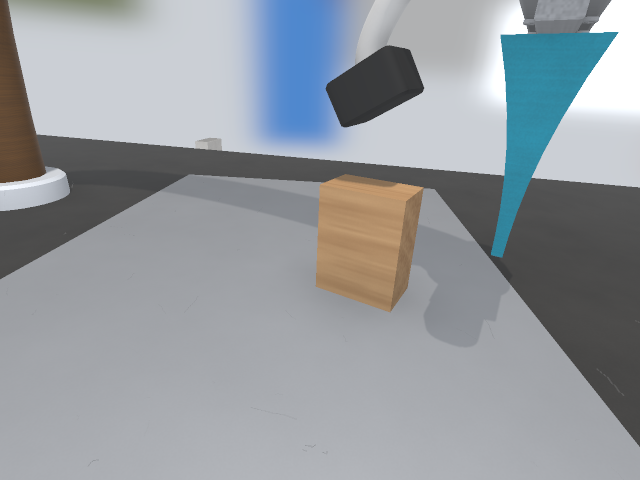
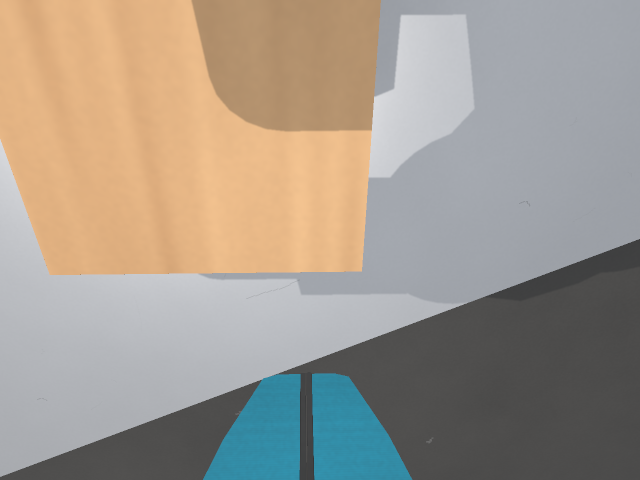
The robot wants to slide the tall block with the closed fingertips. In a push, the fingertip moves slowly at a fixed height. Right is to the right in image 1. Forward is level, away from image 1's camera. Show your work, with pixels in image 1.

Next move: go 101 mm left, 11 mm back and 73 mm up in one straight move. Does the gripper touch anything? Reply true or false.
Path of the gripper's tip: (497, 252) to (298, 88)
Height above the table: 39 mm to 111 mm
Nothing is in the way.
Answer: false
